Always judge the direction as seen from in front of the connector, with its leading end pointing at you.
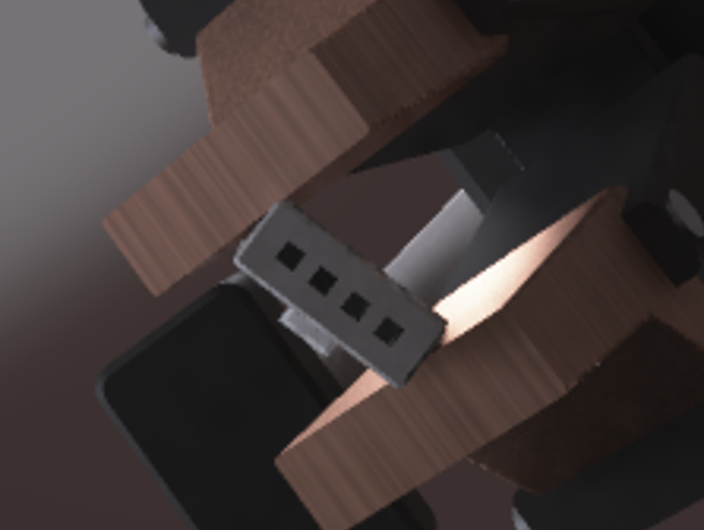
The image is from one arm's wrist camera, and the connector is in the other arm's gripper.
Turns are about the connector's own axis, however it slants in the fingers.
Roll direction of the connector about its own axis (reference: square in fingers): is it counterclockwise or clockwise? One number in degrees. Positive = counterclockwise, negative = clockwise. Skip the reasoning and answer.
16.1
